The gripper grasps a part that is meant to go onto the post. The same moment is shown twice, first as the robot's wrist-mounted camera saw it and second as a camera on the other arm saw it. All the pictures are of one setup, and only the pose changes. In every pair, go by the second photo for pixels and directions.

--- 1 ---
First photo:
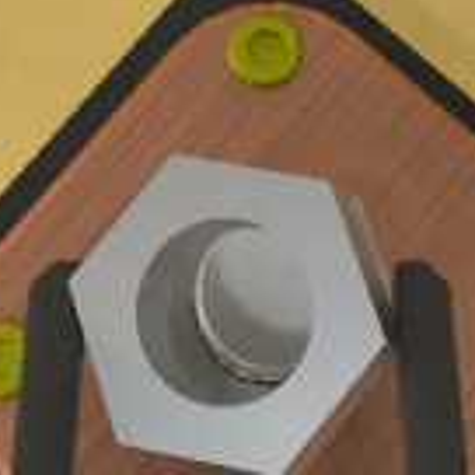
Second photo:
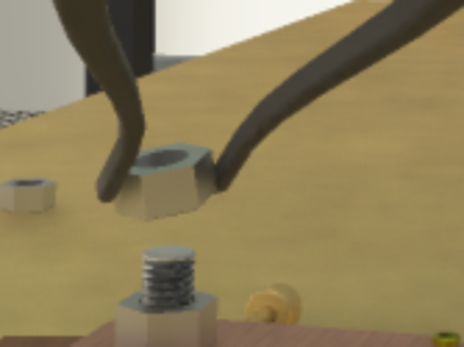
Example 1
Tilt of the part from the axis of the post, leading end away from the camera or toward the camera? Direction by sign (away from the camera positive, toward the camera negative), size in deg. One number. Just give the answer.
6
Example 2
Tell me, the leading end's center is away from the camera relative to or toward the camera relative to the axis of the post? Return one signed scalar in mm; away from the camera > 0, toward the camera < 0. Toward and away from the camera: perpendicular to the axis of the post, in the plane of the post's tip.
-2.7
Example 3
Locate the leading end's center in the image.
(167, 202)

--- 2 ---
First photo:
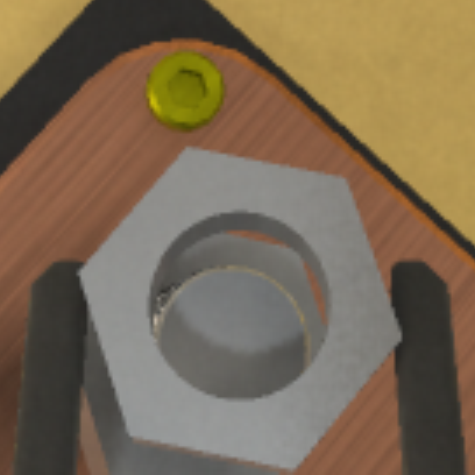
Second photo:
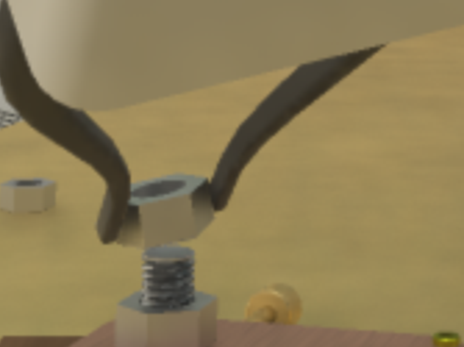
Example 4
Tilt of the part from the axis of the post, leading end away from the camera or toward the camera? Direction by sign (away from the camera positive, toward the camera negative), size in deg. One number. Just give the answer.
4
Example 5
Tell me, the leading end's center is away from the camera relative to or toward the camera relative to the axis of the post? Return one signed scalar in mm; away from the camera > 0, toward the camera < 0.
1.2
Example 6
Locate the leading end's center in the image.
(165, 232)
